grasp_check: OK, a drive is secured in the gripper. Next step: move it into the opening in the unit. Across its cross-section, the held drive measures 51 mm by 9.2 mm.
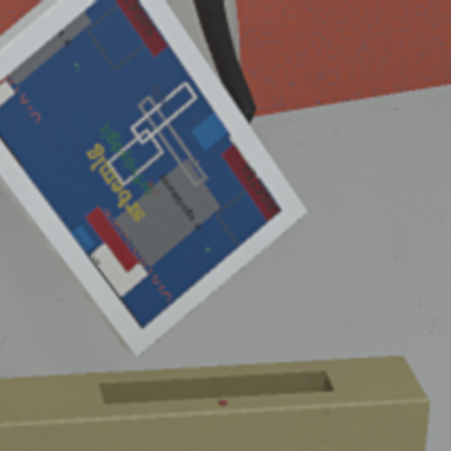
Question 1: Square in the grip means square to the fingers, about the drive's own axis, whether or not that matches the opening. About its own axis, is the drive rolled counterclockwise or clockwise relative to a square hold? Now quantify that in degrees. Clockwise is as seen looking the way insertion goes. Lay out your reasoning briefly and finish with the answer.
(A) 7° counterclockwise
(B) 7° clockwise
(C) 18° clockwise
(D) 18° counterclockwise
Across its leading end, its midline runs from (134, 351) to (298, 212)
Square in the fingers, that would run from (139, 354) to (292, 210)
So it's rolled about 7° clockwise
Final answer: B
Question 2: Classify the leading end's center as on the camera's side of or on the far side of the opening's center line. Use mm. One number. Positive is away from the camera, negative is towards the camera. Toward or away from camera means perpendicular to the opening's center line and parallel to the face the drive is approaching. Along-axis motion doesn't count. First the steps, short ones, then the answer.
Leading end at (216, 282), opening at (216, 387)
Gap along the axis ≈ 15.9 mm
Pushed straight in, it lands at (213, 344)
Its miss has a component of 42.4 px away from the camera
Scale that way ≈ 1.97 px/mm
Offset = 42.4 / 1.97 = 21.5 mm
Final answer: 21.5
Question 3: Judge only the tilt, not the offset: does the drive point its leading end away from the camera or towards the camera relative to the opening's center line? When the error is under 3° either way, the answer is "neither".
away
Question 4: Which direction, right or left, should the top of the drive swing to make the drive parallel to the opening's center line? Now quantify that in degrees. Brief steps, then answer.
Leading end at (216, 282)
50 mm back along its center line: (94, 112)
If it were straight, that would be at (224, 70)
The difference has a component of 128.5 px left
At about 4.61 px/mm, that's 128.5 / 4.61 = 27.9 mm
Its top leans asin(27.9 / 50) = 34° that way, so its leading end points right
Final answer: right, 34°
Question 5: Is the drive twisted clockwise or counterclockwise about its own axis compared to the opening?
counterclockwise
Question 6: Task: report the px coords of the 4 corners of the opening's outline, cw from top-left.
(98, 383), (325, 370), (335, 390), (104, 404)
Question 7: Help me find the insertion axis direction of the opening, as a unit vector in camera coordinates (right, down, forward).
[0.01, 0.86, 0.51]
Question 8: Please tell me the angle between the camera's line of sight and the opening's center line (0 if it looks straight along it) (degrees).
63°
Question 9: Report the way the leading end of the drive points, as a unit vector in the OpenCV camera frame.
[0.57, 0.69, 0.44]
